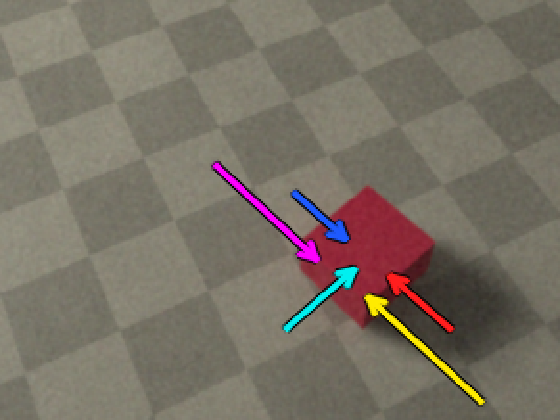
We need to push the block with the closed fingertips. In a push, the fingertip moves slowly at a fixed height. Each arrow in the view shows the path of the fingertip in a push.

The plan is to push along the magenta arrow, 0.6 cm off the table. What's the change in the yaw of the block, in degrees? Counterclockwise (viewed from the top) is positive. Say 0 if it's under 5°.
18
